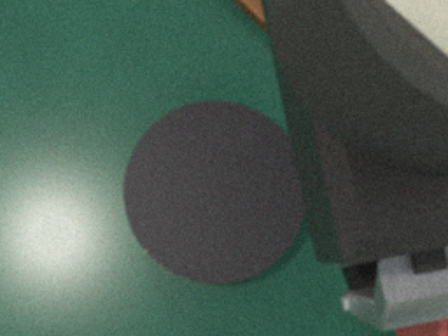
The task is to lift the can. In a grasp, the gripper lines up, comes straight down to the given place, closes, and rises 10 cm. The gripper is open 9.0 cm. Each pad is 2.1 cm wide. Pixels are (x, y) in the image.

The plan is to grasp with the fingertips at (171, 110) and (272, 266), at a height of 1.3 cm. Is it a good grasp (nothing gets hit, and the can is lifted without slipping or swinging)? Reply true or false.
true
